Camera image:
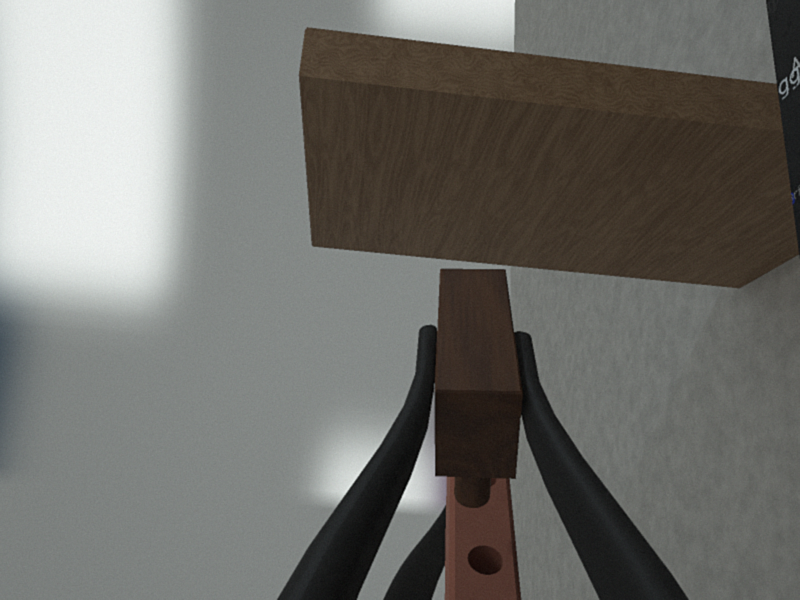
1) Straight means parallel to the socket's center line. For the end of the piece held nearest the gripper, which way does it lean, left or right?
left
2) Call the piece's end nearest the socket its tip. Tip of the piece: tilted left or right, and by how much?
Right by 4°
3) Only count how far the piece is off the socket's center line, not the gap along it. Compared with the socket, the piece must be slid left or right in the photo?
Right
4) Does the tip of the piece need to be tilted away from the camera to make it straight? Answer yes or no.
no
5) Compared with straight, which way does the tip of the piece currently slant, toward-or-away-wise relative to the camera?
Away from the camera
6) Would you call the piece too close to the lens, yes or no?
Yes
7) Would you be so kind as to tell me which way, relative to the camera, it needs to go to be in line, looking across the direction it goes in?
Away from the camera
